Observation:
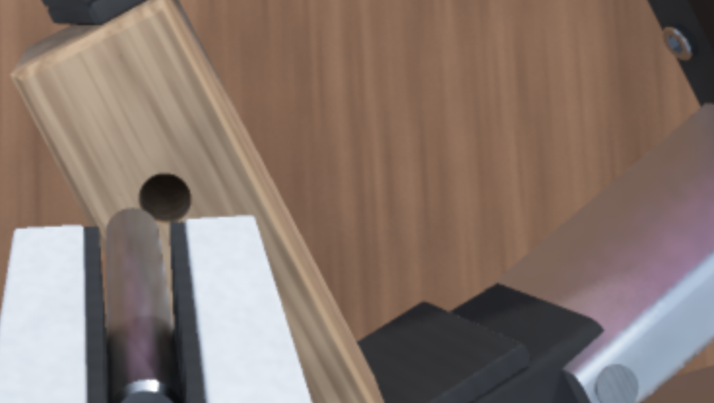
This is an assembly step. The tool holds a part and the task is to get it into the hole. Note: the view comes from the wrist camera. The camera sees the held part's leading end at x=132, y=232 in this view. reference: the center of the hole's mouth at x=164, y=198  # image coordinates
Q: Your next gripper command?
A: Tilt the part's rear end 3° left, pivoting on its leading end. Move the part 2.7 mm right and 1.4 mm toward the bottom of the picture. Then push it straight in.
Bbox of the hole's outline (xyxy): [138, 173, 191, 224]
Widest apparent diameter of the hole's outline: 53 px
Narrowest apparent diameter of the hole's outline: 51 px
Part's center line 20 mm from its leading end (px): x=138, y=314
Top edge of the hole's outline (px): x=165, y=173
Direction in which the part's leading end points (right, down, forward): [0.02, -0.09, 1.00]
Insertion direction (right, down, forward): [0.07, -0.09, 0.99]
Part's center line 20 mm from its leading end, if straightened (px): x=125, y=314
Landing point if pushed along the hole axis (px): x=136, y=183
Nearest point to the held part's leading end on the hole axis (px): x=164, y=249
